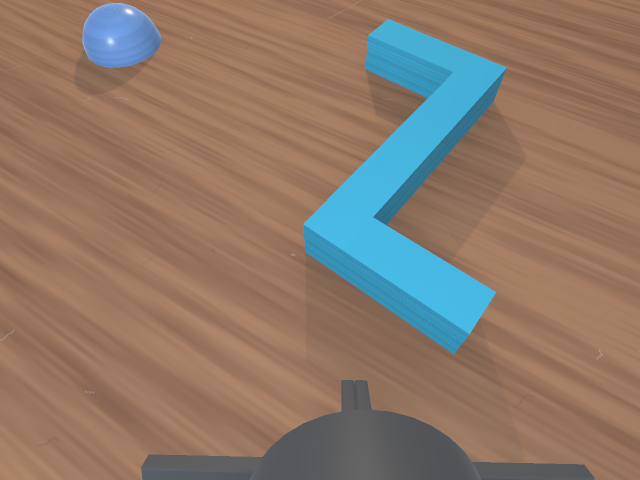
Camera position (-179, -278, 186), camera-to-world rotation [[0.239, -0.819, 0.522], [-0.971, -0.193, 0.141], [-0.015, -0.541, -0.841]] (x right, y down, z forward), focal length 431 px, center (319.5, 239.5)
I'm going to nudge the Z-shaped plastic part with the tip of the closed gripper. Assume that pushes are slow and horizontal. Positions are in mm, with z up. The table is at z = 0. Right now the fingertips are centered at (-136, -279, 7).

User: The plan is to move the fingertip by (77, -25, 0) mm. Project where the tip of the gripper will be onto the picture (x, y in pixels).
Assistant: (434, 248)

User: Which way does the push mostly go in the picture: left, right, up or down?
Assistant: up

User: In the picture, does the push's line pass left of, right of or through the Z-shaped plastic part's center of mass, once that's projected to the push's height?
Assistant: Right of it

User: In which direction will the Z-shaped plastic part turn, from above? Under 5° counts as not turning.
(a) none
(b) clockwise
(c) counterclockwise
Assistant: c
